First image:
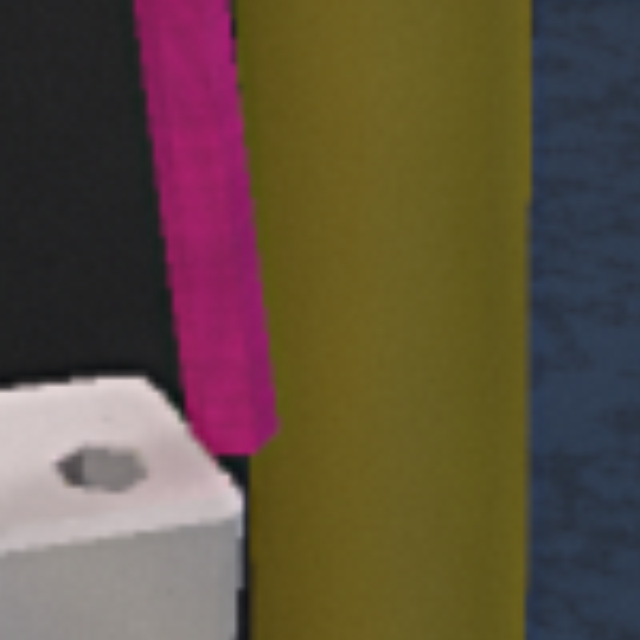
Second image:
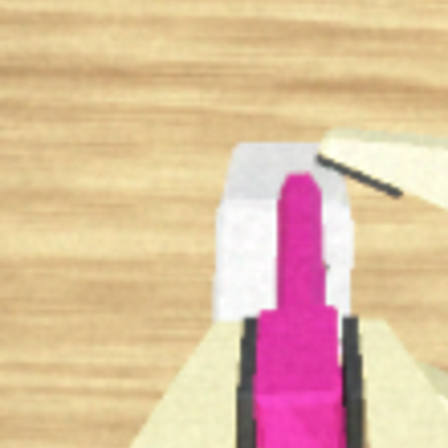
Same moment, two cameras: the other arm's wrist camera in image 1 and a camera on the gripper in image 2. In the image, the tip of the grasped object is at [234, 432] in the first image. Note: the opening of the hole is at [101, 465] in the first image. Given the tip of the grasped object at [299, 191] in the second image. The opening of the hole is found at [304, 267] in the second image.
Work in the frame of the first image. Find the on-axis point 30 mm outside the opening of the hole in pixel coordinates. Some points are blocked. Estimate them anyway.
[119, 126]
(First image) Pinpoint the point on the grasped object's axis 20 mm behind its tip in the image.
[208, 222]
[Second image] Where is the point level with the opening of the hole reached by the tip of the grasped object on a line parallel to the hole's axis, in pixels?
[299, 190]
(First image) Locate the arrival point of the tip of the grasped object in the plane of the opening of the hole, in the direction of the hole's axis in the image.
[233, 440]
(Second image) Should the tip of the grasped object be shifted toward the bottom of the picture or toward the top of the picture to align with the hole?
Down
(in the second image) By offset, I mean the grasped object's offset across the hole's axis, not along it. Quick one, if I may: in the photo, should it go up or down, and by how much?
Down, 12.8 mm
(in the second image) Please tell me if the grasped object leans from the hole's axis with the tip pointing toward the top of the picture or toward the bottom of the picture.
Up
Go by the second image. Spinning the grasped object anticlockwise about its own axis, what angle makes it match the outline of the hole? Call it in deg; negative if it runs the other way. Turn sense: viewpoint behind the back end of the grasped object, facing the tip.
-5
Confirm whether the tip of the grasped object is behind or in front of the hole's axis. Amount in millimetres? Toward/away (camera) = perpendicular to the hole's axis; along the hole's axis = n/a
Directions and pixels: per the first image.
6.2 mm behind
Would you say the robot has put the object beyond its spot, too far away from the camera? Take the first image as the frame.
Yes
